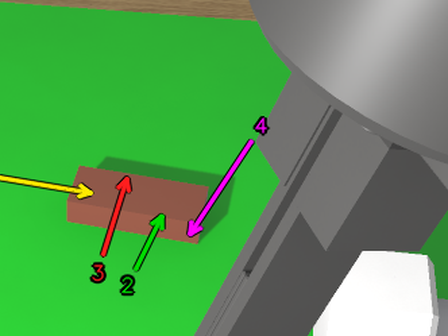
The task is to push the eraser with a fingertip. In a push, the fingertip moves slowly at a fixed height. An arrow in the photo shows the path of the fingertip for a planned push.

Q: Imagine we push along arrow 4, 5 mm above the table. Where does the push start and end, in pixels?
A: From [251, 141] to [190, 234]

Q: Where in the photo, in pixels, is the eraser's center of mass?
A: [137, 204]

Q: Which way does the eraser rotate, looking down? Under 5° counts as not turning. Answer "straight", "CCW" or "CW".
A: CW
